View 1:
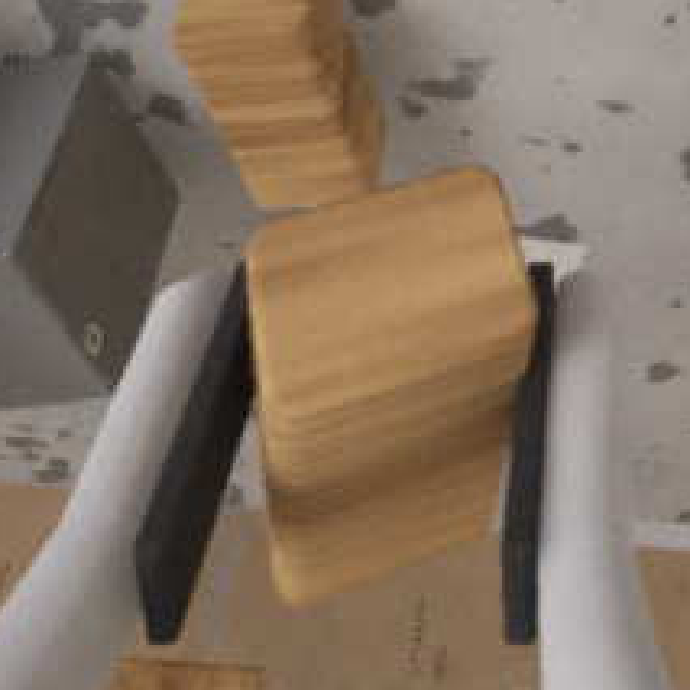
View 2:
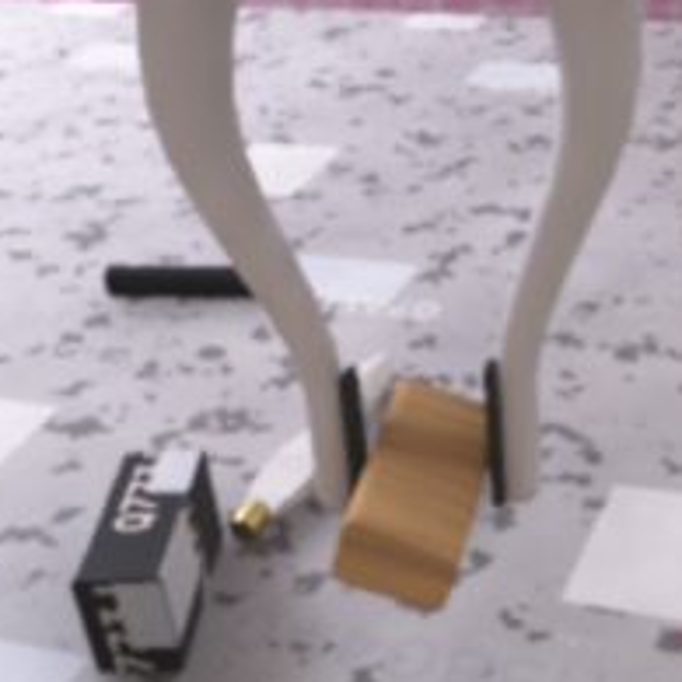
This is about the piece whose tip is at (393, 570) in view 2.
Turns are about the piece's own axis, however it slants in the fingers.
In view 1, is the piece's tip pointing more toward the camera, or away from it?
away

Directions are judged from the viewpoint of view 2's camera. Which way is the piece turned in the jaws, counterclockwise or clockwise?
clockwise

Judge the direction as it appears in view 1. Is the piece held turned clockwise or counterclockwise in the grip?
counterclockwise
